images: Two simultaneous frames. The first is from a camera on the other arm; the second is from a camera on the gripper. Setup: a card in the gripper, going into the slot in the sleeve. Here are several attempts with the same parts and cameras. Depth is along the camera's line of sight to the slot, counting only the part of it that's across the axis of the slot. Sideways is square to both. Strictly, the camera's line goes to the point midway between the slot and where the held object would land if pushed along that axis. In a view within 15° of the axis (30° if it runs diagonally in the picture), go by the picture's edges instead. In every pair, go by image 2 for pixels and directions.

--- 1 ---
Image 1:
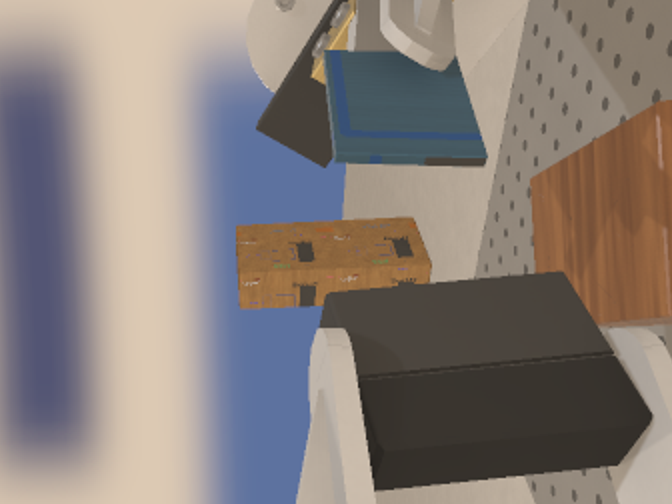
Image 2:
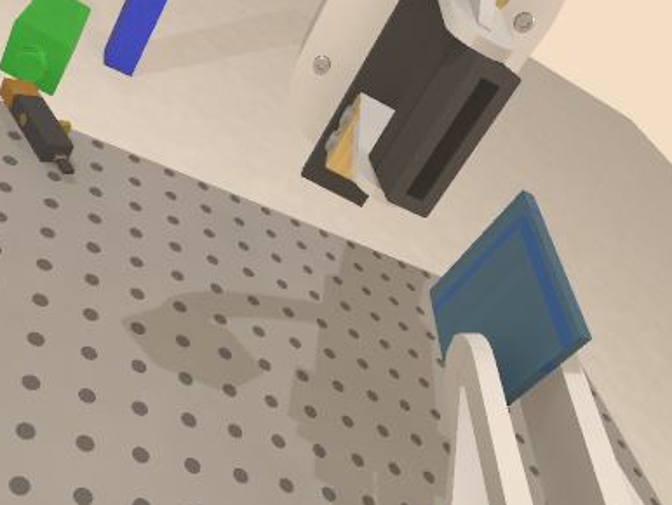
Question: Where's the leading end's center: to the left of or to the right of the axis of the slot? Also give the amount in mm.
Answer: 3 mm left
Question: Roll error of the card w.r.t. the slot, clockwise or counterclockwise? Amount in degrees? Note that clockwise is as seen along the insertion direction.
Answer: 0°
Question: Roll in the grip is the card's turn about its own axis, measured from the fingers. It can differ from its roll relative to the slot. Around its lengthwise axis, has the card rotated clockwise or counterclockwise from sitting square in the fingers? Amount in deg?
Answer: 26° clockwise
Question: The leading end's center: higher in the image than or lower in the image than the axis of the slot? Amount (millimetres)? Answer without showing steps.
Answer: 6 mm lower
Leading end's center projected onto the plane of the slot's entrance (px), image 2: (431, 170)
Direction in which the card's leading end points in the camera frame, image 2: [0.07, -0.71, 0.70]
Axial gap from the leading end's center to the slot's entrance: 32 mm

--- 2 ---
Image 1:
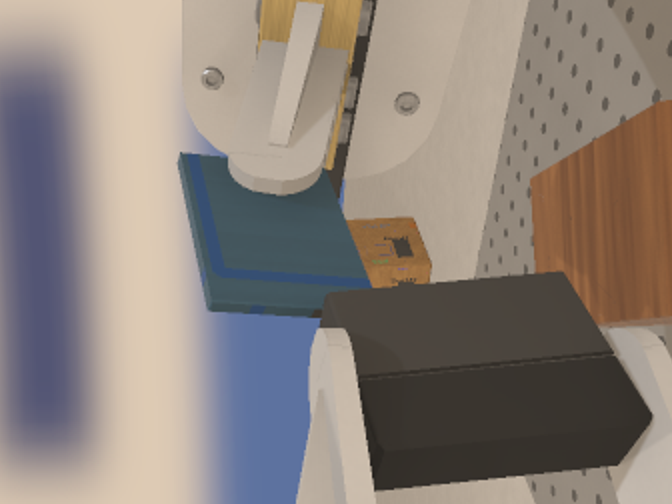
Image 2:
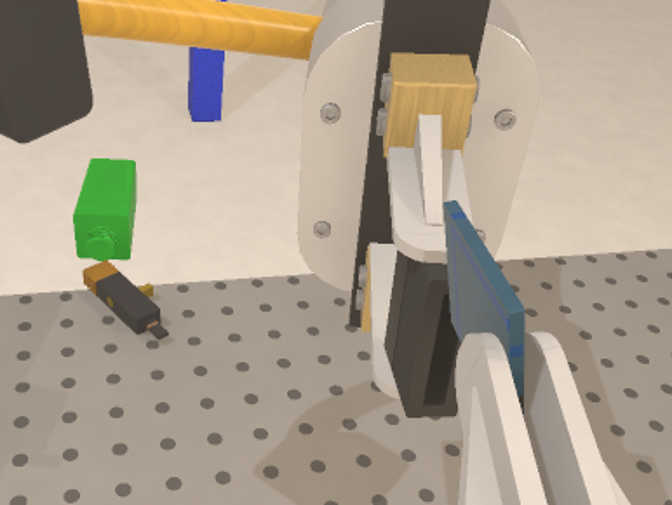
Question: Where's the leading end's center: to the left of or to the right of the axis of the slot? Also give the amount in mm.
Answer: 8 mm right
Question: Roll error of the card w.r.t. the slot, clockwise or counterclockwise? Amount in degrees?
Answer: 13° counterclockwise
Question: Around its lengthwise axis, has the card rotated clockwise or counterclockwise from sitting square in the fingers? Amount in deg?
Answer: 13° counterclockwise
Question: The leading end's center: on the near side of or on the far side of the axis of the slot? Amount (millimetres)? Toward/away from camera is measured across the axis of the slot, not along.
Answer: 18 mm to the near side
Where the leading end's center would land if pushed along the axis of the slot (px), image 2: (452, 262)
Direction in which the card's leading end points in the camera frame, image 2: [-0.01, -0.58, 0.81]
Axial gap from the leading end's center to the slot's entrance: 0 mm

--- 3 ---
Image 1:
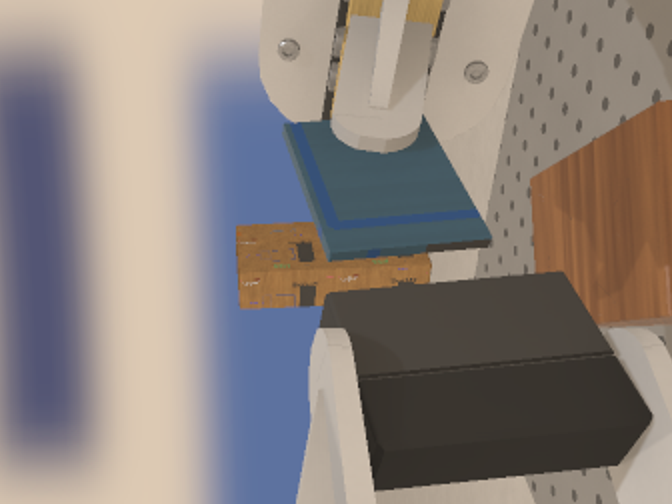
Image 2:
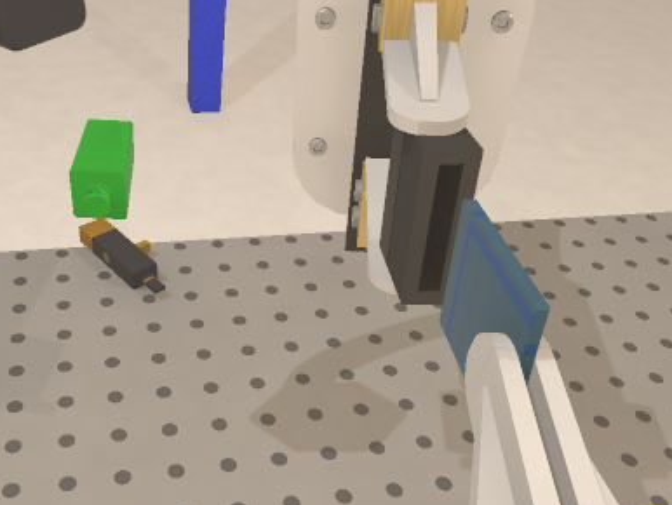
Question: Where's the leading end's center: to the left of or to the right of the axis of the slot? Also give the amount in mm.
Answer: 0 mm
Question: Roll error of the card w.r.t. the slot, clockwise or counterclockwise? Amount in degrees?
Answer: 0°
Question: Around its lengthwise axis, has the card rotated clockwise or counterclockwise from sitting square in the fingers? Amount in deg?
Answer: 0°
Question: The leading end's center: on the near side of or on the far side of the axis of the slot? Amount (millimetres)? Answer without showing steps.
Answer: 0 mm
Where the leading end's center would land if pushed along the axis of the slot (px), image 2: (439, 231)
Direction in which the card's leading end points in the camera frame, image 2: [-0.01, -0.58, 0.81]
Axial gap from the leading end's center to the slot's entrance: 12 mm

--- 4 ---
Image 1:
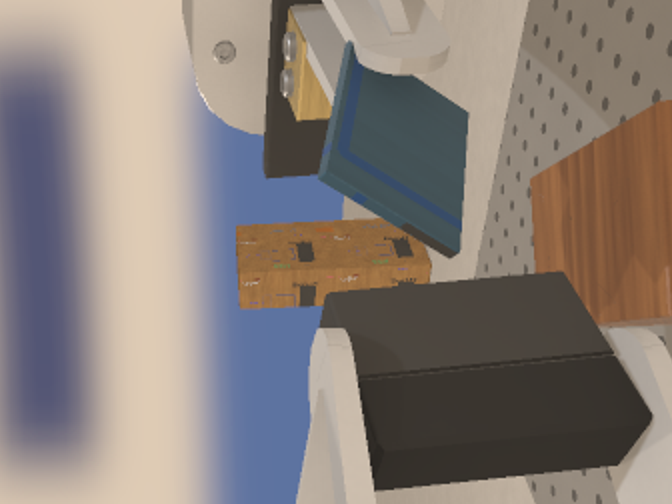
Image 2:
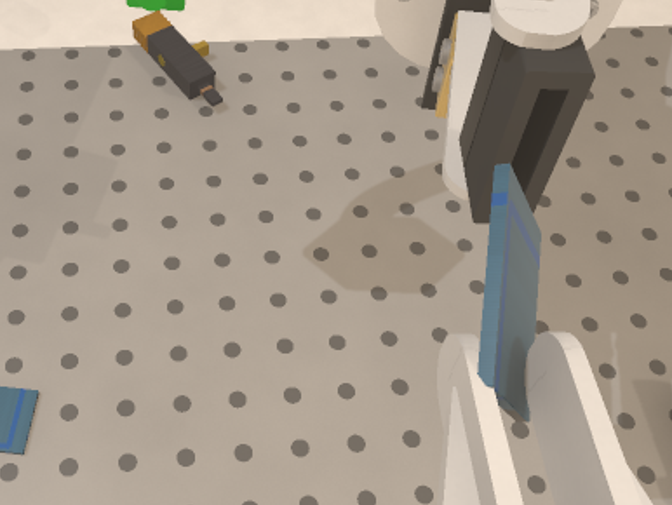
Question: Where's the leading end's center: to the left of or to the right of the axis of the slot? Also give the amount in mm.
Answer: 3 mm left
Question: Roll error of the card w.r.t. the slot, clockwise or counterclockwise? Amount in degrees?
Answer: 29° counterclockwise
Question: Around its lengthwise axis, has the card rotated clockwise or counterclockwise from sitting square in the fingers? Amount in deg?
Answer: 32° counterclockwise
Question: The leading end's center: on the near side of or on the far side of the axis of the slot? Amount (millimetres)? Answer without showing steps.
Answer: 5 mm to the near side
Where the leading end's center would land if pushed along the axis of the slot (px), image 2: (506, 140)
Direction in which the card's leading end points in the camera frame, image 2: [0.16, -0.96, 0.24]
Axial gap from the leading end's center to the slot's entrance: 14 mm

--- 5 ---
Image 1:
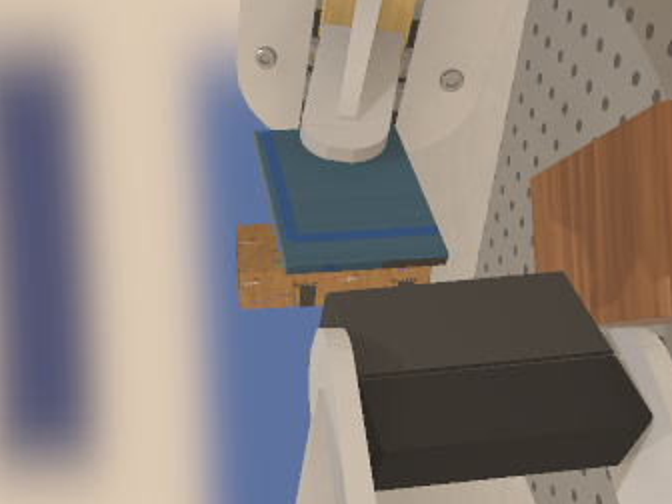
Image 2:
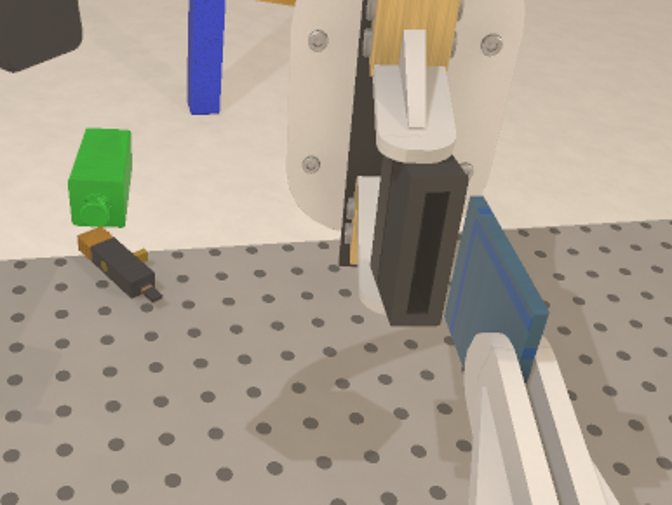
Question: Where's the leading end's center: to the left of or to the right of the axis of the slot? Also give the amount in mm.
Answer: 5 mm right
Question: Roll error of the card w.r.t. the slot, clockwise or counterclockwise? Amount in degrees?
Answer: 0°
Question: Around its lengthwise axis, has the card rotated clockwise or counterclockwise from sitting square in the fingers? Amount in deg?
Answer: 0°
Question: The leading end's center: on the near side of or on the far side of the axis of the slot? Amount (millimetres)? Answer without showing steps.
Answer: 4 mm to the near side
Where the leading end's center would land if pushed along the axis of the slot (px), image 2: (444, 227)
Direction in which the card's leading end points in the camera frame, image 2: [0.02, -0.61, 0.79]
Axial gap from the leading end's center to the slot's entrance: 12 mm

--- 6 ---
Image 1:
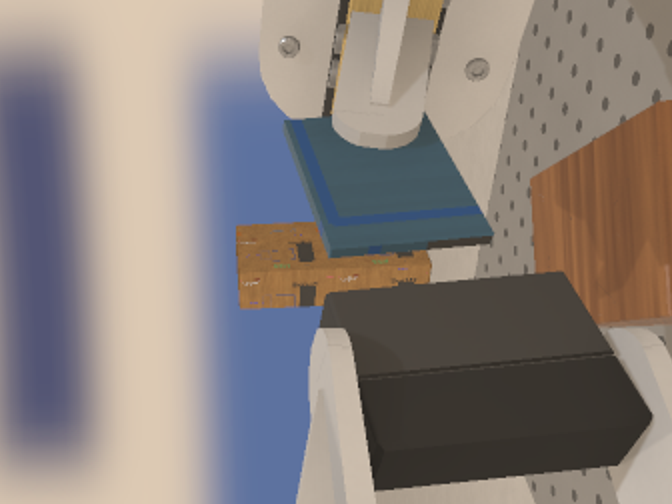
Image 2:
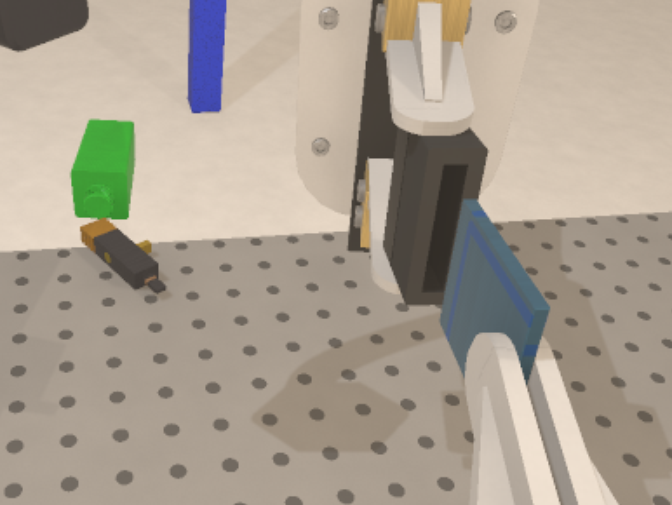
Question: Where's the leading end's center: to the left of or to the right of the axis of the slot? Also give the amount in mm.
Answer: 1 mm left
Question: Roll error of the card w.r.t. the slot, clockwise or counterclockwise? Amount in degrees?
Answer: 0°
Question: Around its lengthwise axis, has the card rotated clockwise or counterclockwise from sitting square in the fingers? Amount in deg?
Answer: 0°
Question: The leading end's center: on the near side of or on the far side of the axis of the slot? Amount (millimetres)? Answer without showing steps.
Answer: 0 mm
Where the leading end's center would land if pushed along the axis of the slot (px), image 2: (439, 232)
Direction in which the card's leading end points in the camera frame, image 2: [-0.01, -0.58, 0.81]
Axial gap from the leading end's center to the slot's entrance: 11 mm
